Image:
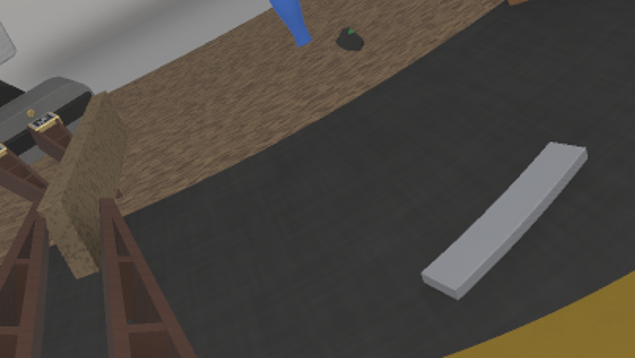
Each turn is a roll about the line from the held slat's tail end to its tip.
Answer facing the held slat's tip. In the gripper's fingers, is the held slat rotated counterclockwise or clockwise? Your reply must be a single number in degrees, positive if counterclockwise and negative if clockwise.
-25.9
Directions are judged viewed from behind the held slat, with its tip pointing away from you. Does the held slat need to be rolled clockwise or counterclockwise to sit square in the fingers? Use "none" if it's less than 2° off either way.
Clockwise
